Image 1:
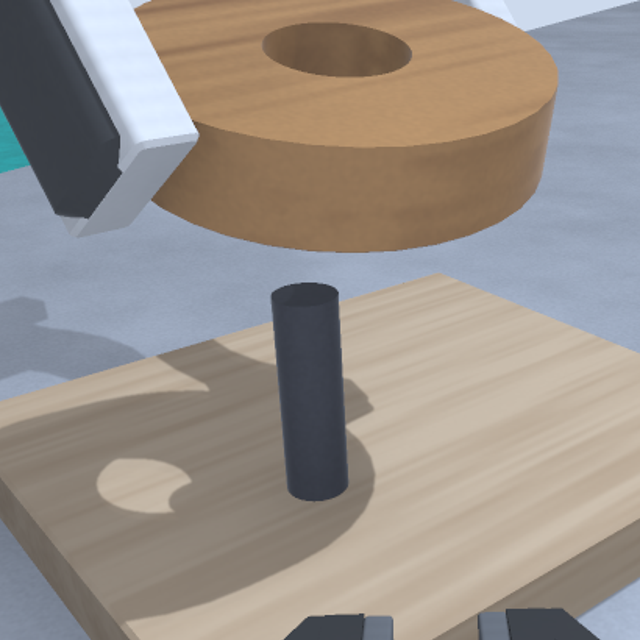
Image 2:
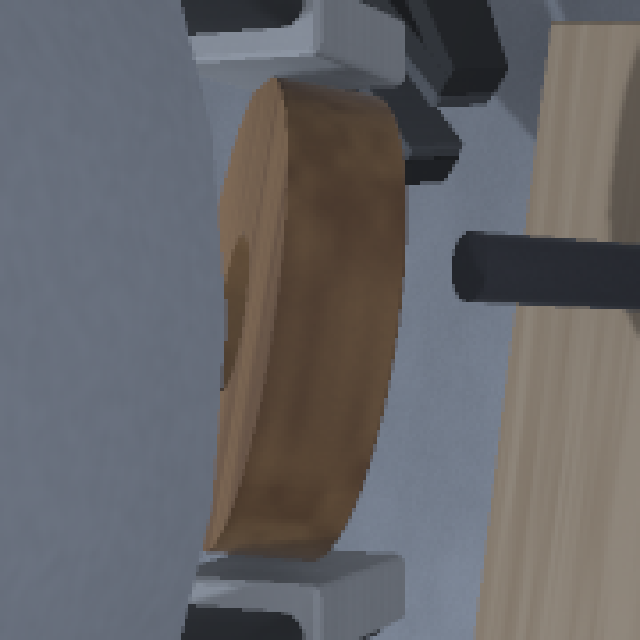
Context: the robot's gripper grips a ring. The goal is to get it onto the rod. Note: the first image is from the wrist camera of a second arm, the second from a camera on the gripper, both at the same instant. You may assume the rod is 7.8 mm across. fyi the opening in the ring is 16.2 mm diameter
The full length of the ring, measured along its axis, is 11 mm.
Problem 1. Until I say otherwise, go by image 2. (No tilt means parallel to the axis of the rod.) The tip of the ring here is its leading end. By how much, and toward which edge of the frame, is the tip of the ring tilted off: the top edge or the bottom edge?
5.3° toward the bottom edge
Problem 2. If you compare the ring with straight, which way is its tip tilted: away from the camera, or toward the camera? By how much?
Toward the camera, 12.7 degrees
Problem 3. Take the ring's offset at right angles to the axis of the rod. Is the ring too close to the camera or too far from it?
Too close
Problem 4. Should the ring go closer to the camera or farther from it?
Farther
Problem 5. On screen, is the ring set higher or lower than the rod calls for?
lower
